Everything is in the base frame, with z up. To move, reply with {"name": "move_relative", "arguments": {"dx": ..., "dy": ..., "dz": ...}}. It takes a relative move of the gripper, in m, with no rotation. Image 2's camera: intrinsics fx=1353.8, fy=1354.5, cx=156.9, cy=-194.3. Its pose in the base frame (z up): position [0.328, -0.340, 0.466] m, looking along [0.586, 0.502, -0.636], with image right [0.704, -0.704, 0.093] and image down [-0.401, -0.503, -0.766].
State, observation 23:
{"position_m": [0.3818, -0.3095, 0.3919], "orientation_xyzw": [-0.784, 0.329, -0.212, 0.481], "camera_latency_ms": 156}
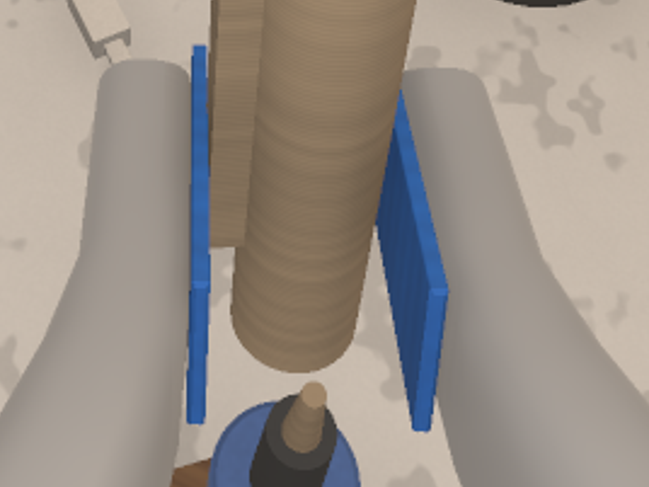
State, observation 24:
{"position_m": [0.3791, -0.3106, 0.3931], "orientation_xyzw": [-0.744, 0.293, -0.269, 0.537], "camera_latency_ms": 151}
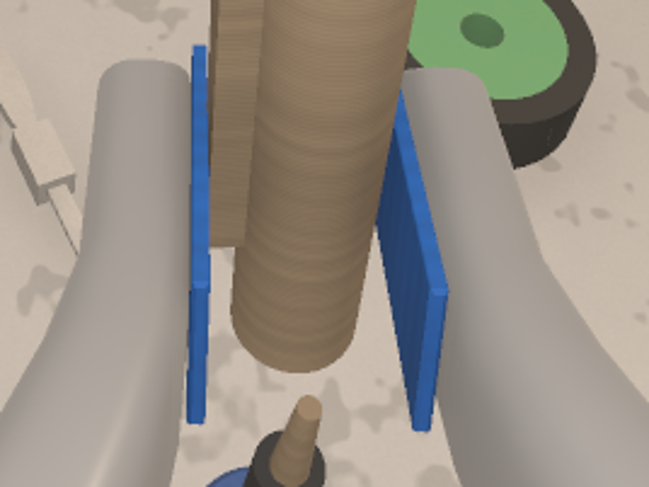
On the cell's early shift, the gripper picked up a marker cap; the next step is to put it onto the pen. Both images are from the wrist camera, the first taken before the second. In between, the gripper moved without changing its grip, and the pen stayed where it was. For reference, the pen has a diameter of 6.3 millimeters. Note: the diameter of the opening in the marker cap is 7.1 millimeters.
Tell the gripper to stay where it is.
{"name": "move_relative", "arguments": {"dx": 0.0000, "dy": 0.0000, "dz": 0.0000}}

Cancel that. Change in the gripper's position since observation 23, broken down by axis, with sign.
[-0.0027, -0.0011, 0.0012]

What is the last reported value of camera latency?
151 ms
